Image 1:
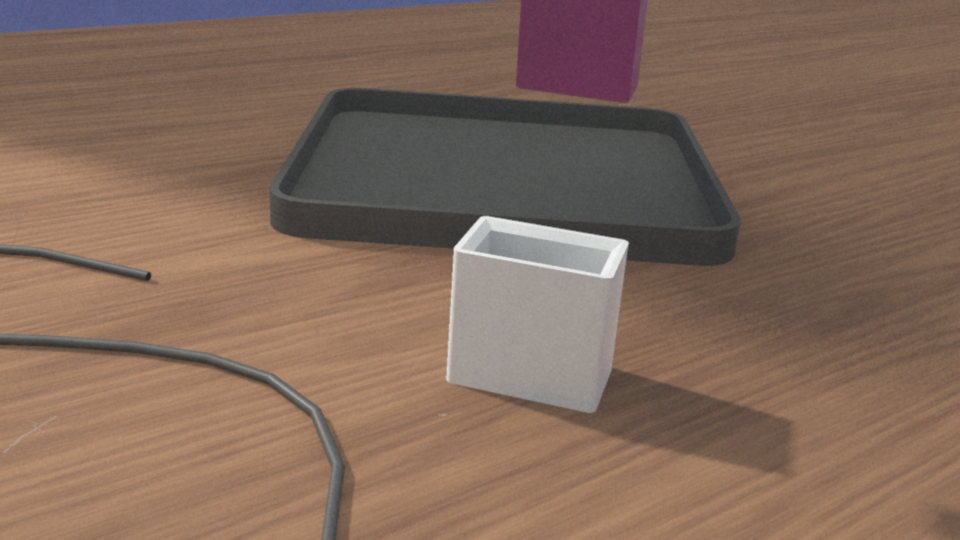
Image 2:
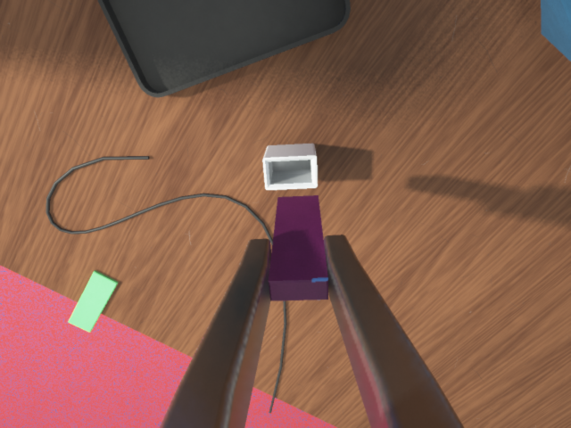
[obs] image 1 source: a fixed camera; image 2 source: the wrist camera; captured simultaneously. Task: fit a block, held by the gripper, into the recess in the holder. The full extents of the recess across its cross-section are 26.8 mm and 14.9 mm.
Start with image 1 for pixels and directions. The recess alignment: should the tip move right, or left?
Left
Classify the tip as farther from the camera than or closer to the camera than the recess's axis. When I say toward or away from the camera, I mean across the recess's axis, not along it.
Closer
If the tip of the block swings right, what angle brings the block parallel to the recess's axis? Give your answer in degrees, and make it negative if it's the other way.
-1
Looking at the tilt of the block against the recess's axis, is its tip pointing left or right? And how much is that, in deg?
1° right
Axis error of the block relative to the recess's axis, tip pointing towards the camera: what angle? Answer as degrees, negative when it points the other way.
-4
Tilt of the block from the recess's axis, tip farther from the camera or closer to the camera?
Farther
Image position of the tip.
(576, 89)
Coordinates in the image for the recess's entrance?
(543, 245)
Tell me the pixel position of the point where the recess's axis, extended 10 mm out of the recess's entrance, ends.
(547, 200)
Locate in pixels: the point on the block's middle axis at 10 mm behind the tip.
(581, 36)
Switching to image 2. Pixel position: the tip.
(298, 203)
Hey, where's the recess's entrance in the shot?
(290, 173)
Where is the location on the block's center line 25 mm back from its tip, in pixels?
(298, 227)
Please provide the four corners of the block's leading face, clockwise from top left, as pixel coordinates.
(279, 197), (317, 195), (317, 209), (280, 211)
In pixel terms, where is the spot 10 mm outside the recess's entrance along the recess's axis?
(290, 178)
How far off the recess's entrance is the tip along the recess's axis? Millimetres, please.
35.1 mm
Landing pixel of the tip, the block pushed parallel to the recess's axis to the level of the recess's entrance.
(298, 181)
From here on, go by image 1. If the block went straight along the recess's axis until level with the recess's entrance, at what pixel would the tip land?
(558, 259)
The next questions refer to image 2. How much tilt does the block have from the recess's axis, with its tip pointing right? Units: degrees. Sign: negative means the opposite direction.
0
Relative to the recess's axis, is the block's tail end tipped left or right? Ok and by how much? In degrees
0°
